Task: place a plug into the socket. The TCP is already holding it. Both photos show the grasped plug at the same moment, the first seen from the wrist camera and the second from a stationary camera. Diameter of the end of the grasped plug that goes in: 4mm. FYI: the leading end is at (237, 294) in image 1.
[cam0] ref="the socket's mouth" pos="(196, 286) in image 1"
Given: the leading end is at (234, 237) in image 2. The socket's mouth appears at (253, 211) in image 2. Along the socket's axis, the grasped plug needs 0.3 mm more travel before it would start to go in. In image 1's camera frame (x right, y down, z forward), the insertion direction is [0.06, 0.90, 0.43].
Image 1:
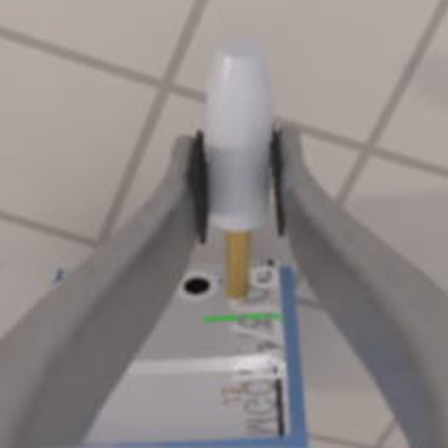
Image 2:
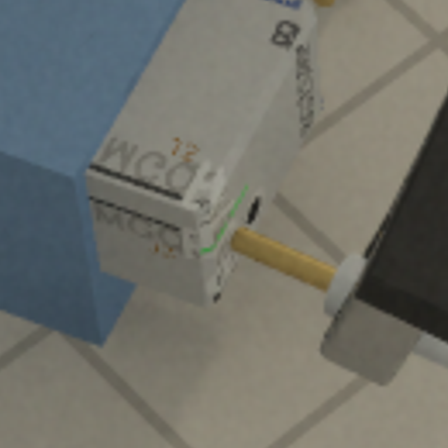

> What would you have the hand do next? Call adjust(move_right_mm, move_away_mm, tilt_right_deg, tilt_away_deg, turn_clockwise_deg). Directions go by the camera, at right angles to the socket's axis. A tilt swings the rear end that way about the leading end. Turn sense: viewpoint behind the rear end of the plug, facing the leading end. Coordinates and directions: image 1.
adjust(-6.8, 3.5, -4, -1, 0)
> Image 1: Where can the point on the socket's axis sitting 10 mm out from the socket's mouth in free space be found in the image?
(191, 242)
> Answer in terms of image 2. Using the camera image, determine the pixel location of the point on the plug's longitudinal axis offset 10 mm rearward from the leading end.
(292, 263)
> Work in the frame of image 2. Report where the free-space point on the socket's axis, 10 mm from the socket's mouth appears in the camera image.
(313, 232)
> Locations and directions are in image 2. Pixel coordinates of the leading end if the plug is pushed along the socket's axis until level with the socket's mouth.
(232, 236)
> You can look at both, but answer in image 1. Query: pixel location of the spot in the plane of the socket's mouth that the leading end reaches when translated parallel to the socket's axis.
(237, 295)
